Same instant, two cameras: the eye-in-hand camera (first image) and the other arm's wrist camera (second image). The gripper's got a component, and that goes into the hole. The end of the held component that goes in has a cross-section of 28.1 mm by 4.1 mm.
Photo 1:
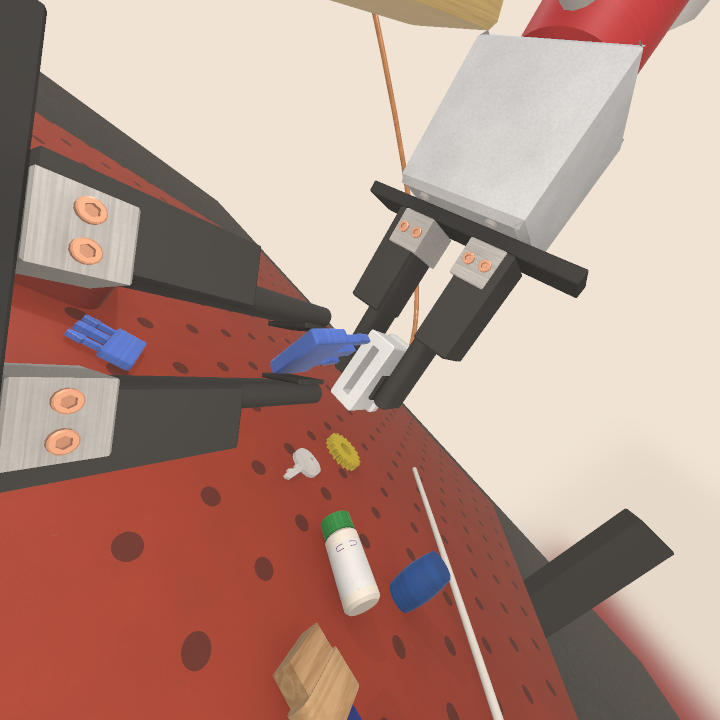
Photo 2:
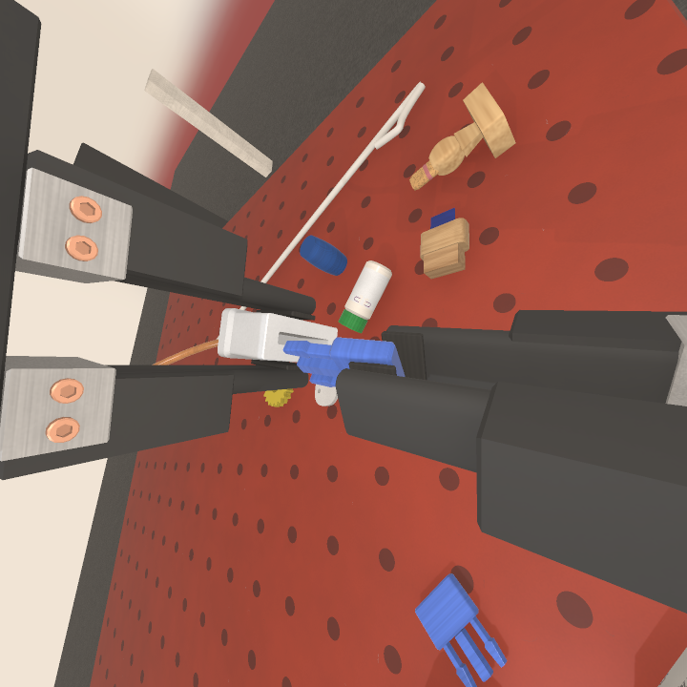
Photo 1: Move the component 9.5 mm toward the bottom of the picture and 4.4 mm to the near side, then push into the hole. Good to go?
No. Tilt the component's rear end 10° toward the top of the picture and 5° to the near side, pivoting on its leading end. Twist it 29° counterclockwise, as seen from its rear end. Then make that move, and slide it straight in.
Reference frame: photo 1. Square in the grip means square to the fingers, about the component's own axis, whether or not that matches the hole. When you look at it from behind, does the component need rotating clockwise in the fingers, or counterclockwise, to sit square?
clockwise
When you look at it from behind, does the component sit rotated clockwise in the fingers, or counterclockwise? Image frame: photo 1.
counterclockwise
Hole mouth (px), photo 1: [360, 370]
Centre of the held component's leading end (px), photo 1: [351, 349]
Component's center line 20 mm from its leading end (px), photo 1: [322, 351]
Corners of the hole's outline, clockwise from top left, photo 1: [373, 344], [379, 350], [347, 395], [342, 389]
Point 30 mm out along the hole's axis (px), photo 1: [322, 365]
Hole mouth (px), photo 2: [305, 341]
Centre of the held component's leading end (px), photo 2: [300, 363]
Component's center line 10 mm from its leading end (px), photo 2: [324, 366]
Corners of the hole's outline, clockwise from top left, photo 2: [279, 331], [328, 339], [327, 350], [277, 344]
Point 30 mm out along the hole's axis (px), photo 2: [370, 348]
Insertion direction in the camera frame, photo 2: [-0.80, -0.07, 0.59]
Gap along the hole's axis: 4.7 mm
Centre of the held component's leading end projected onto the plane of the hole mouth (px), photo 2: [291, 362]
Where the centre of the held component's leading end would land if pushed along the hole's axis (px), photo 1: [356, 350]
